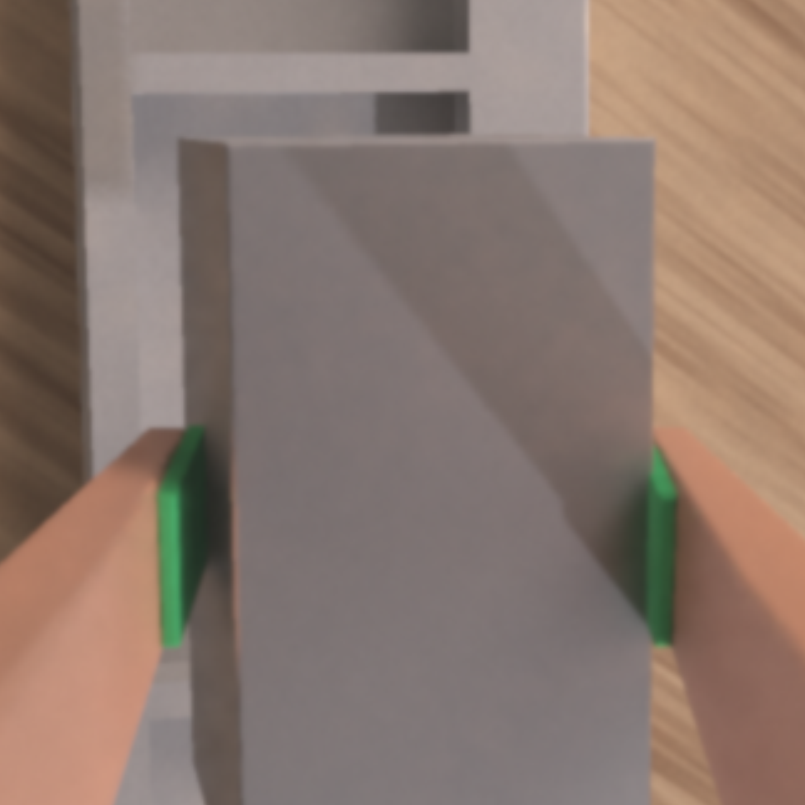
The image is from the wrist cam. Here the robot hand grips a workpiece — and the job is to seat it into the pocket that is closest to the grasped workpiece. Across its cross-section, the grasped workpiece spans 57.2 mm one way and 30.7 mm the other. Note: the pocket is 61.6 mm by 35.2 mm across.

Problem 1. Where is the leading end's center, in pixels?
(352, 448)

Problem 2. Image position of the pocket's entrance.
(308, 388)

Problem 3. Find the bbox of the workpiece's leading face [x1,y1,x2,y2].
[176, 134, 514, 760]

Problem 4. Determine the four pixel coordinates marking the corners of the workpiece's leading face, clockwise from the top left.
(176, 137), (513, 134), (514, 737), (192, 760)

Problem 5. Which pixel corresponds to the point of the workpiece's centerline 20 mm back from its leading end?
(392, 487)

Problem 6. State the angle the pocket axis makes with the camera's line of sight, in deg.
11

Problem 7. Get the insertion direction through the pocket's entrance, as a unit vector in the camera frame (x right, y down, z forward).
[-0.20, -0.13, 0.97]

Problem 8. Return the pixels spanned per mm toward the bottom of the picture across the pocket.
9.4

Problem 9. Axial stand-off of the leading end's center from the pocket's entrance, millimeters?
Can't tell exactly when looking along the axis: roughly 22 to 44 mm. A side view would settle it.

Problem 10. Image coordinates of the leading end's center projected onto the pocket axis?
(351, 426)

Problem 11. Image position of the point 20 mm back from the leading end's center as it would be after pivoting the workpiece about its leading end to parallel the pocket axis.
(392, 487)

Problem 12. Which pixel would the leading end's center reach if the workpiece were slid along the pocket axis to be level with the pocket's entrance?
(309, 407)

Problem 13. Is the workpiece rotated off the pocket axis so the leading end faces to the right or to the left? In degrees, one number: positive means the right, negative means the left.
0

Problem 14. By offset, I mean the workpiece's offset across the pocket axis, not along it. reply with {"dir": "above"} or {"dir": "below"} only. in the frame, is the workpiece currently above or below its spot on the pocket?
{"dir": "below"}

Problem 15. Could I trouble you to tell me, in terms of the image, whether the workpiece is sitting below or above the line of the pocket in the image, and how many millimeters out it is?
Below, 2.1 mm
